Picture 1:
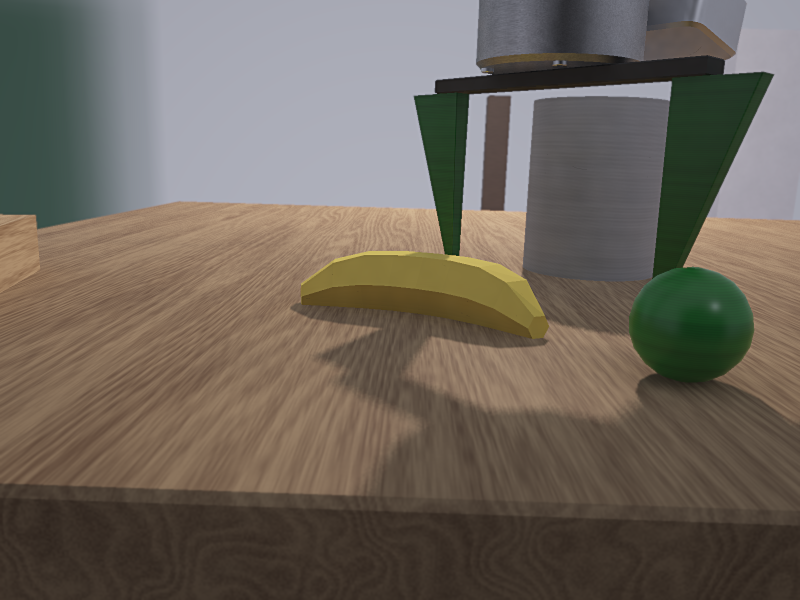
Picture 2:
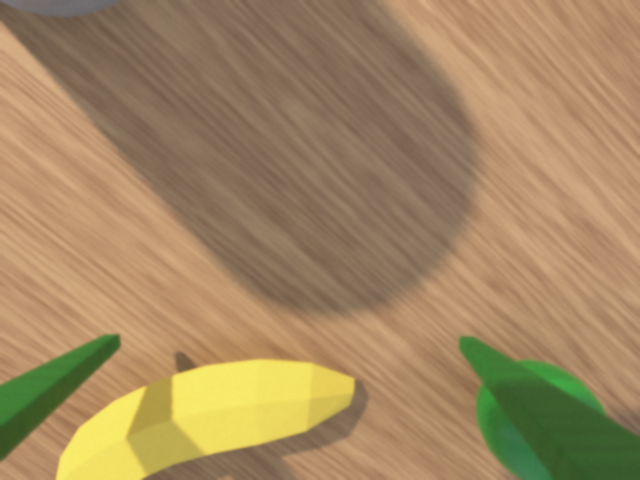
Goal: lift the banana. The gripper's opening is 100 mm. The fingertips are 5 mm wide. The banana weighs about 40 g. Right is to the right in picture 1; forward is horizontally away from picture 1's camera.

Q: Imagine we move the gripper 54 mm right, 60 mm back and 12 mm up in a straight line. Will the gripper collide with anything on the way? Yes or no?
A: No
